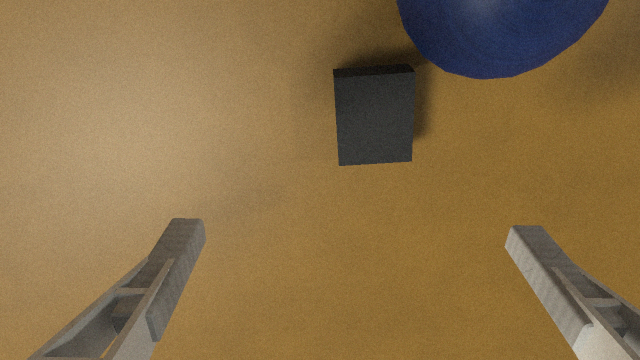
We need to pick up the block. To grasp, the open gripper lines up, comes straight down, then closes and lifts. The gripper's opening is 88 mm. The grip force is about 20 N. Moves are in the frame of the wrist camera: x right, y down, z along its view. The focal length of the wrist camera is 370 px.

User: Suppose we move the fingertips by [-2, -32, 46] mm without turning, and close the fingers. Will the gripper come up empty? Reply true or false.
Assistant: false
